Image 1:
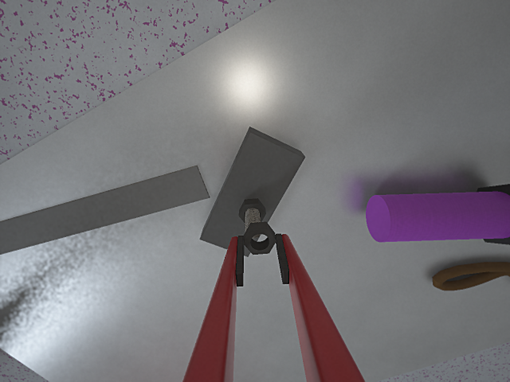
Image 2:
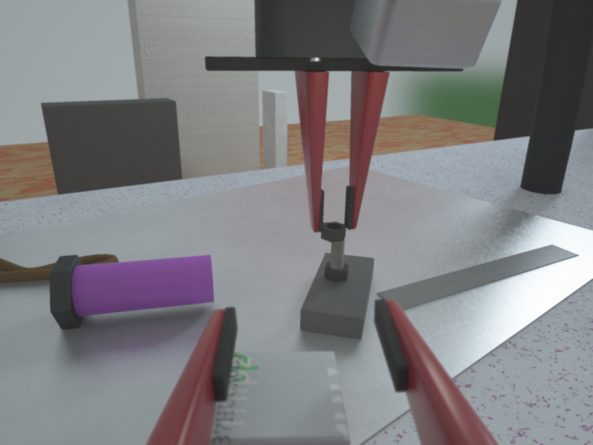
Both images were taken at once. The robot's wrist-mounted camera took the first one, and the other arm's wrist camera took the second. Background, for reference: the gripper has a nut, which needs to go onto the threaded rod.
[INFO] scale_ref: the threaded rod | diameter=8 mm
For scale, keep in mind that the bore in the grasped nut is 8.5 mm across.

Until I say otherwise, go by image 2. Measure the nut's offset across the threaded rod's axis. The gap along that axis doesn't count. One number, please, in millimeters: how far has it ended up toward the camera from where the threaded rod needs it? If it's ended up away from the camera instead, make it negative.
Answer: +0.9 mm
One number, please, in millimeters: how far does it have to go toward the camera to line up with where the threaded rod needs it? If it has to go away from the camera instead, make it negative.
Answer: -0.9 mm
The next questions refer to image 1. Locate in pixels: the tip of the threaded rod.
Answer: (253, 232)
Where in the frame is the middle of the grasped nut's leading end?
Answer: (259, 233)
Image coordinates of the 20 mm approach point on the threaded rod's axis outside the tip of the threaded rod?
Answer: (254, 260)
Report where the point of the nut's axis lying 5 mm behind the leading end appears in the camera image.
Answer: (259, 240)
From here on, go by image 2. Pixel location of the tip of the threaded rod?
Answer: (338, 239)
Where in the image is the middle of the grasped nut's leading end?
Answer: (333, 237)
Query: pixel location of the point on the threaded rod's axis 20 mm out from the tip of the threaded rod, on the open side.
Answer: (339, 205)
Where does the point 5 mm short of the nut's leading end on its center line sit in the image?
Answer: (333, 229)
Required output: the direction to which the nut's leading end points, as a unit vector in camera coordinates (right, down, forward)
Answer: [-0.02, 0.93, 0.38]
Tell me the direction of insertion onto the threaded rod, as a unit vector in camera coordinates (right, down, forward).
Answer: [-0.01, 0.93, 0.36]
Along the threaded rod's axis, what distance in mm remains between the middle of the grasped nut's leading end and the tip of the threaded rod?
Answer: 1.5 mm
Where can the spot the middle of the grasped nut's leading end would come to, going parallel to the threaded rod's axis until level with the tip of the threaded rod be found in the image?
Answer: (333, 239)
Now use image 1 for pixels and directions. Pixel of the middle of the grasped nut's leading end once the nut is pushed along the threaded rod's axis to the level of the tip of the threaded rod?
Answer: (259, 232)
